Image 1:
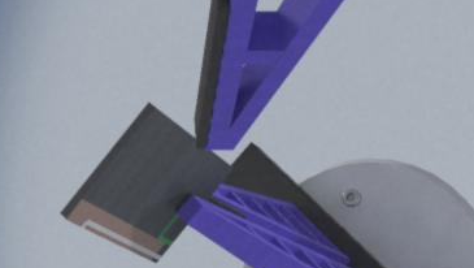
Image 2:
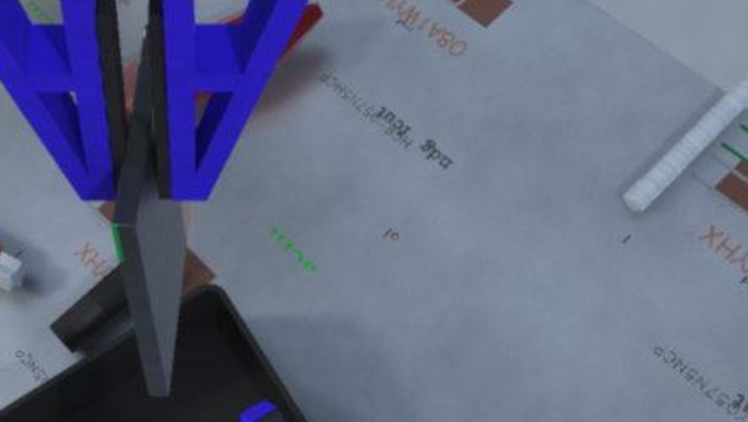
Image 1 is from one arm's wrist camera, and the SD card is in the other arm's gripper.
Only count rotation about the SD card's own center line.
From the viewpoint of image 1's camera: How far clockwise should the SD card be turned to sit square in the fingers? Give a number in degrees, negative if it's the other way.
5.2
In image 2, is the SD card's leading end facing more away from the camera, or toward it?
away
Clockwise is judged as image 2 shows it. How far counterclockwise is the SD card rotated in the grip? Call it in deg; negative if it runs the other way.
-5.2
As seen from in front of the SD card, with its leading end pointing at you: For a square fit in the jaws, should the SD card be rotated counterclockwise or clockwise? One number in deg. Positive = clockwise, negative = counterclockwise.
5.2
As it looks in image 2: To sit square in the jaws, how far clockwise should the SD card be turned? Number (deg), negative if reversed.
-5.2
